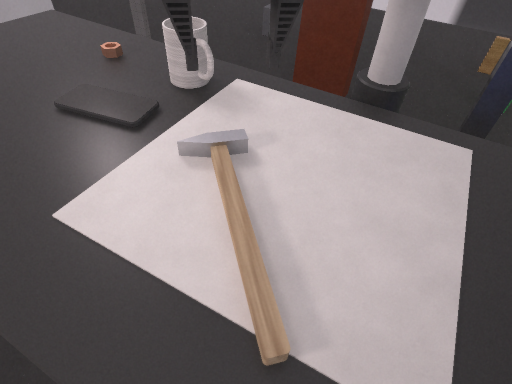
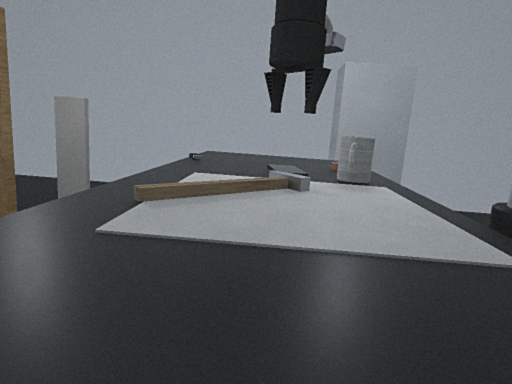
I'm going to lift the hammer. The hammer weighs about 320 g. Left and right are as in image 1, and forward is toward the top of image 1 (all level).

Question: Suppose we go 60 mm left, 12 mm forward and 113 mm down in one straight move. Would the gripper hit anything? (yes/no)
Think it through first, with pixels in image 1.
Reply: Path of the gripper's tip: (233, 66) to (186, 147)
Height above the table: 122 mm to 9 mm
After 114 mm, a finger hits the hammer at (226, 134).
Answer: yes
